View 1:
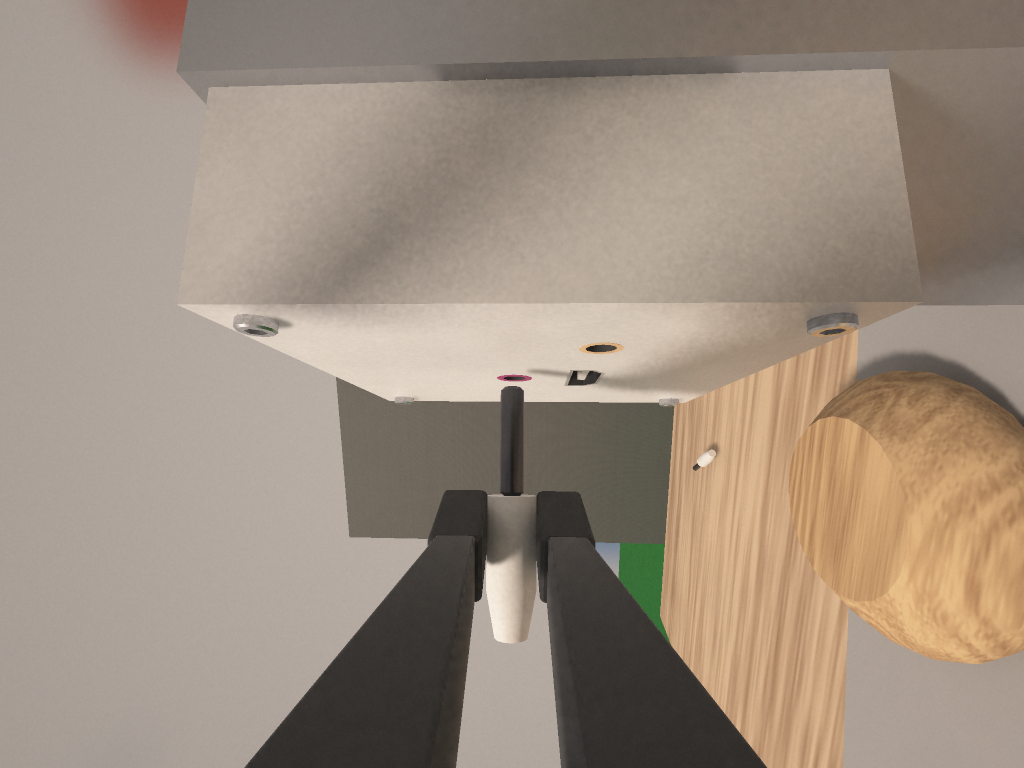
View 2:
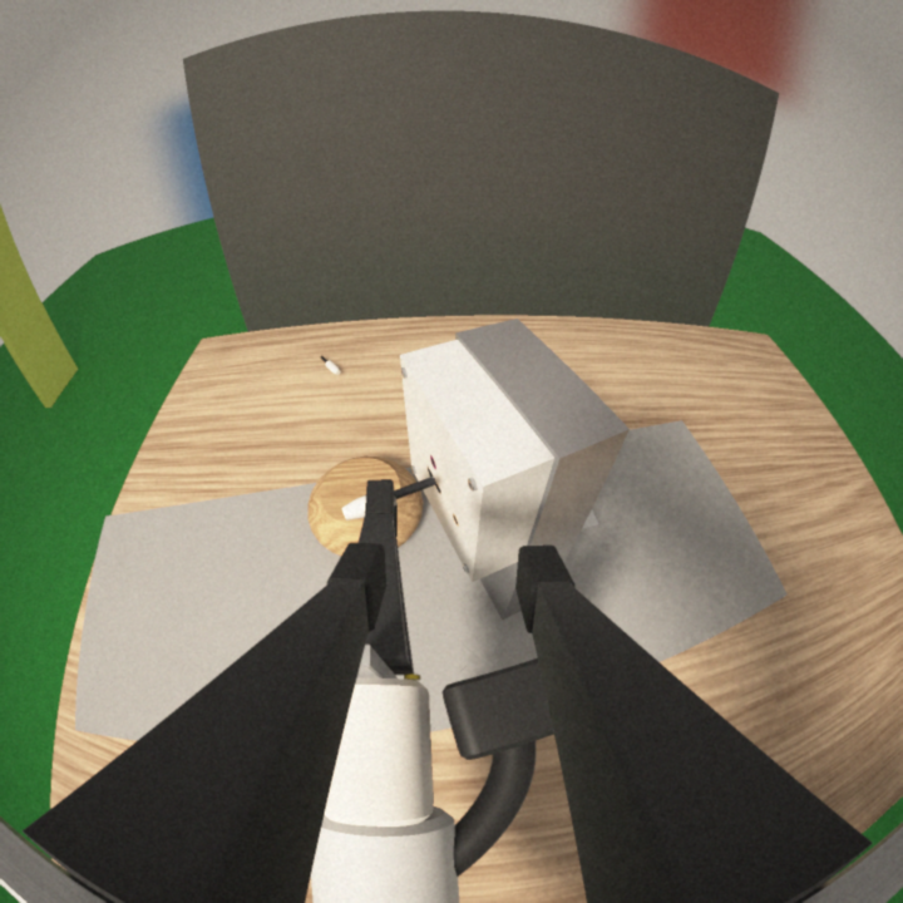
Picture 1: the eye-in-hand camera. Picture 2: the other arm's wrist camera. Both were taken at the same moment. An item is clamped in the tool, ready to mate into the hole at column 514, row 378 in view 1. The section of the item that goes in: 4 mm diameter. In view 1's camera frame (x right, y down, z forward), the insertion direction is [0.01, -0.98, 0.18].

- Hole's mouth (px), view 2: [433, 462]
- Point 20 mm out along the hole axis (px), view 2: [389, 477]

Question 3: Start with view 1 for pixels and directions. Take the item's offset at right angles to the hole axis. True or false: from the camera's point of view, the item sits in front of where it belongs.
True
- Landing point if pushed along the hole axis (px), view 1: [512, 368]
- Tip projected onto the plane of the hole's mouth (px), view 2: [441, 477]
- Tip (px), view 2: [434, 480]
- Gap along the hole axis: 3 mm
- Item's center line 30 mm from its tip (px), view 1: [511, 573]
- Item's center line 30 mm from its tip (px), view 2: [366, 506]

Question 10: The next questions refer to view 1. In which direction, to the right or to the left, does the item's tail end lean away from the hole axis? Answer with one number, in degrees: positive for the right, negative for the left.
0
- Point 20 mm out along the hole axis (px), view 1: [513, 485]
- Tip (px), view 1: [512, 387]
